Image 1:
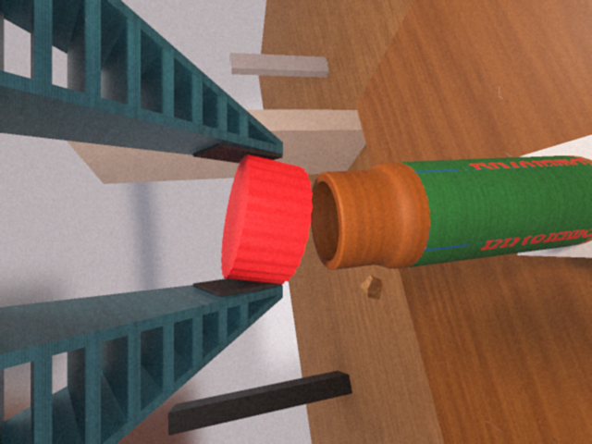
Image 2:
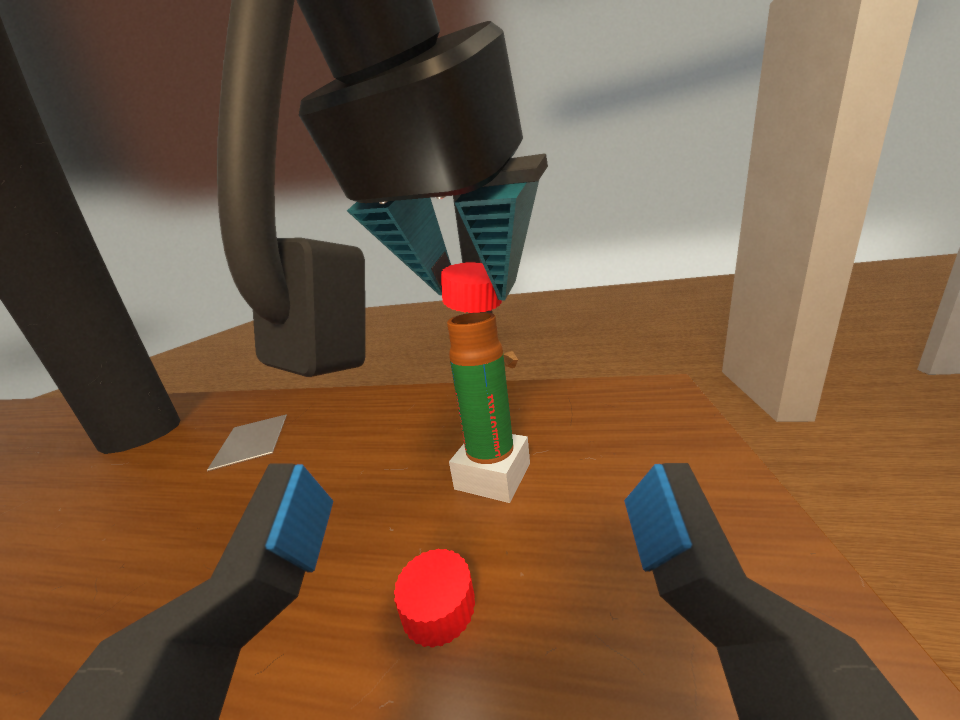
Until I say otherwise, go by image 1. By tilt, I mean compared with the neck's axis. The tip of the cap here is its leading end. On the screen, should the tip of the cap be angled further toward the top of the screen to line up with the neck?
Yes

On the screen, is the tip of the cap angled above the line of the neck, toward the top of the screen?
No

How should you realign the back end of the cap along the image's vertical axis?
Tilt it down

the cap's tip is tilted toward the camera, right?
no

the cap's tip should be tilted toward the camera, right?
yes

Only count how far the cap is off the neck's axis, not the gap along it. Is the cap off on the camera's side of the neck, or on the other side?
the other side
